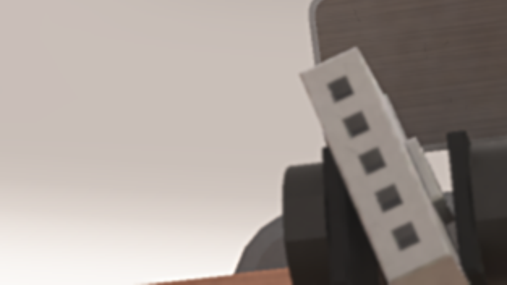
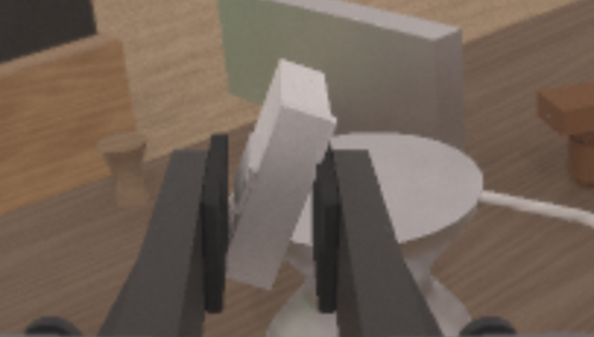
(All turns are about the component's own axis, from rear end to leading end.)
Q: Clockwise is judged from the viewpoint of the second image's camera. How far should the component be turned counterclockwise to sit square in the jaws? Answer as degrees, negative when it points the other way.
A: 19

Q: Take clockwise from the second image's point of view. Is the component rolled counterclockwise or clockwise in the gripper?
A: Clockwise

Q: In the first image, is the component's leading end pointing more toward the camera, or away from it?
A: Toward

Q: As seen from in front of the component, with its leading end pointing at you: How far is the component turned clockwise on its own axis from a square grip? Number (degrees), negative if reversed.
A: -19

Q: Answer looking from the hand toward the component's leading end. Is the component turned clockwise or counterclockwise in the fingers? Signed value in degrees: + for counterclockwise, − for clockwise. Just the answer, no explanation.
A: -19
